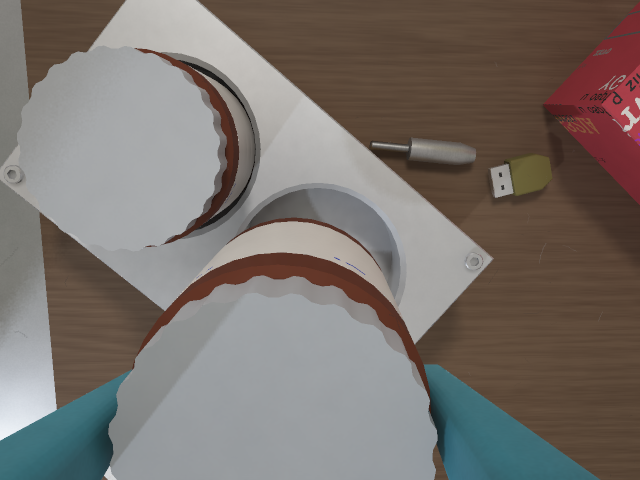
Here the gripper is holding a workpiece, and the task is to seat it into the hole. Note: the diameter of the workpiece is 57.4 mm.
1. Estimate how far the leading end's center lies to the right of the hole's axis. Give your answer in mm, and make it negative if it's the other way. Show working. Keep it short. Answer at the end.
Leading end at [294, 311], hole at [317, 272]
Gap along the axis ≈ 41.2 mm
Pushed straight in, it lands at [299, 279]
Its miss has a component of 17.6 px to the left
Scale that way ≈ 2.72 px/mm
Offset = 17.6 / 2.72 = 6.5 mm
Answer: -6.5

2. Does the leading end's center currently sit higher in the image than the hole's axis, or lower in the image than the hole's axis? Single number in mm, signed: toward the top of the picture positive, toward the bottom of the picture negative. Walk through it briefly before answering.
Leading end at [294, 311], hole at [317, 272]
Gap along the axis ≈ 41.2 mm
Pushed straight in, it lands at [299, 279]
Its miss has a component of 7.3 px toward the bottom of the picture
Scale that way ≈ 2.66 px/mm
Offset = 7.3 / 2.66 = 2.7 mm
Answer: -2.7
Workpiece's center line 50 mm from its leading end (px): [284, 378]
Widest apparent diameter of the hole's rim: 167 px
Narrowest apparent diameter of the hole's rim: 162 px
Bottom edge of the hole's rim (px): [317, 352]
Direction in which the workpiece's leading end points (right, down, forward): [0.01, -0.18, 0.98]
